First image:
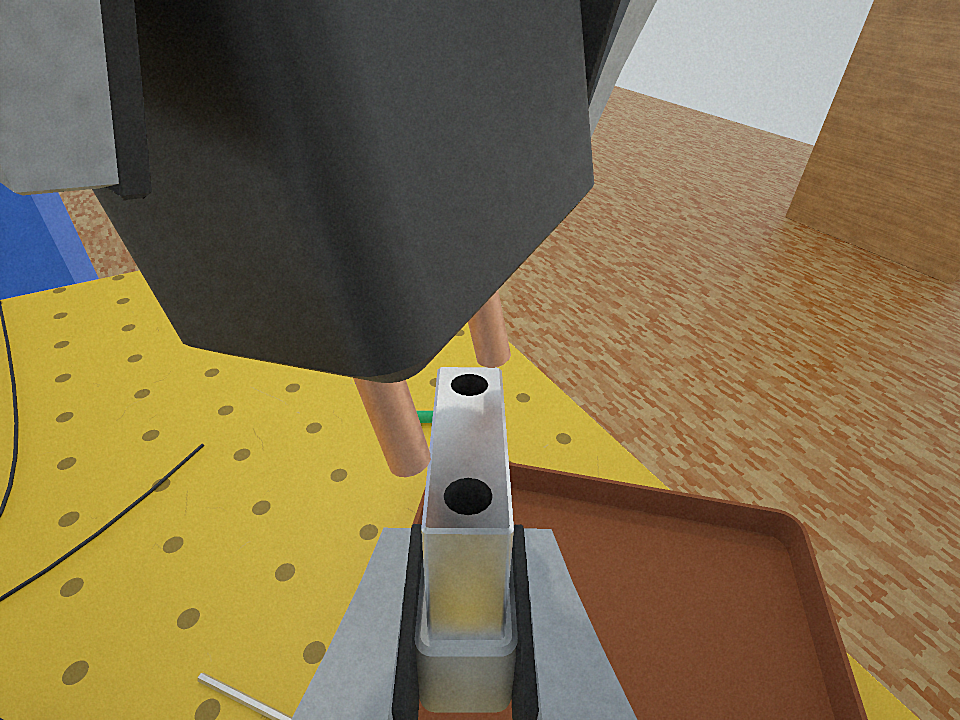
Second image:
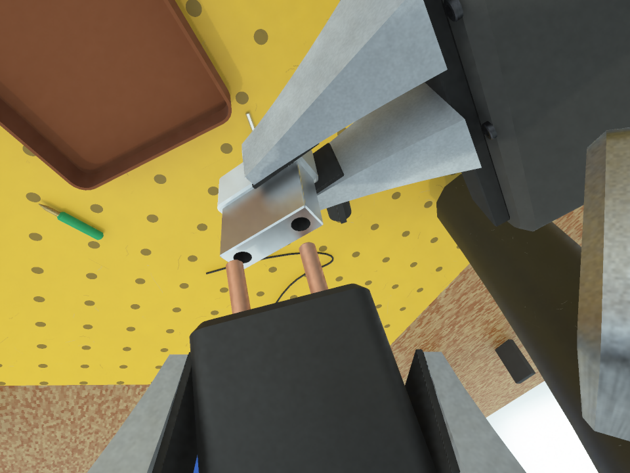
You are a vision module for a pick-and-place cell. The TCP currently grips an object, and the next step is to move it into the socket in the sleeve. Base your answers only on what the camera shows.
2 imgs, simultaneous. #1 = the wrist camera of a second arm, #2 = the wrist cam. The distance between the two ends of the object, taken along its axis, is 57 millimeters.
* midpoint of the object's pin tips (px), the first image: [457, 407]
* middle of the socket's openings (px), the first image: [468, 433]
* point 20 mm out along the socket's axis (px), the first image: [470, 272]
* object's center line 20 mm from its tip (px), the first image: [411, 243]
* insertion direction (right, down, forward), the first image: [-0.02, 0.84, 0.55]
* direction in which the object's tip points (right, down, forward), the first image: [0.19, 0.82, 0.54]
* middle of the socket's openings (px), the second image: [270, 241]
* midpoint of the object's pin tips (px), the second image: [270, 254]
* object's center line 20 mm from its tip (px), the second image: [287, 328]
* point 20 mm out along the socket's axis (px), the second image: [275, 308]
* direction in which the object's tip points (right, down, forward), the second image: [-0.25, -0.82, 0.52]
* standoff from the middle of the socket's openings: 3 mm
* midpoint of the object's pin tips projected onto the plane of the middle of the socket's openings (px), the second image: [270, 246]
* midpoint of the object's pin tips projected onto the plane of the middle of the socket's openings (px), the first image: [457, 425]

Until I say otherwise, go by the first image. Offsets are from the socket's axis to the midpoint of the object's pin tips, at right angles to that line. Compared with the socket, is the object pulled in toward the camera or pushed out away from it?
Pushed out

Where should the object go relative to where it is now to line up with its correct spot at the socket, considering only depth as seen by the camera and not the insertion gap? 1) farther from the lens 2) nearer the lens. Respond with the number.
2

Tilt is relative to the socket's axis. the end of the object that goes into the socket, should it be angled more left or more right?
left

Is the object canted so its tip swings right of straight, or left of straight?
Right

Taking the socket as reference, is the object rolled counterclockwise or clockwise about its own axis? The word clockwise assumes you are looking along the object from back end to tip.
clockwise

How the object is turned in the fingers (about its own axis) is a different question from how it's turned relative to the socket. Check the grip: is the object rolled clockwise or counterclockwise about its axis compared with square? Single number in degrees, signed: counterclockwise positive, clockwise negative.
3.2
